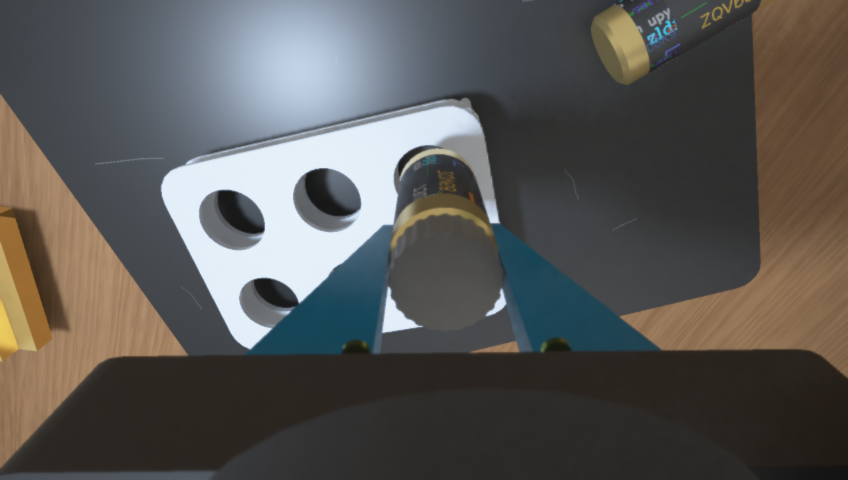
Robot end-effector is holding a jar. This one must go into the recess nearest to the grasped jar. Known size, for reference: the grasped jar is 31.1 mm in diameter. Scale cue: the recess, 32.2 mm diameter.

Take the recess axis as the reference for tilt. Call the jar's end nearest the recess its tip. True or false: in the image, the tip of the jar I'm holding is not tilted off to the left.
False

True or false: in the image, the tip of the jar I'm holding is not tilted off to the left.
False

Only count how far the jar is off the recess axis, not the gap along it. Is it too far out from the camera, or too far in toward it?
Too far in toward the camera, 4.7 mm.

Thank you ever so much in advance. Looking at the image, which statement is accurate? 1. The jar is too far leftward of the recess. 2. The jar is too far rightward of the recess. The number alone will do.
2
